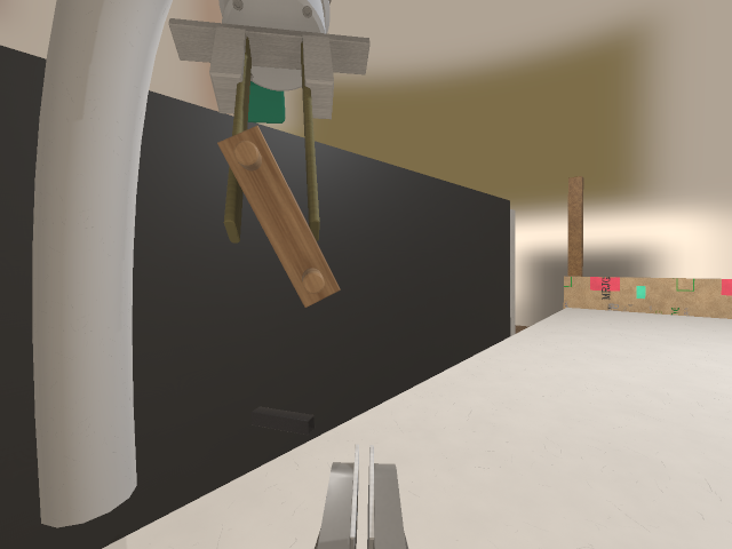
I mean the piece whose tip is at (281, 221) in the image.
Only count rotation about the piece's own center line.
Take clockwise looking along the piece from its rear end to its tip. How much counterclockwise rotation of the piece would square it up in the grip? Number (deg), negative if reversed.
25.2
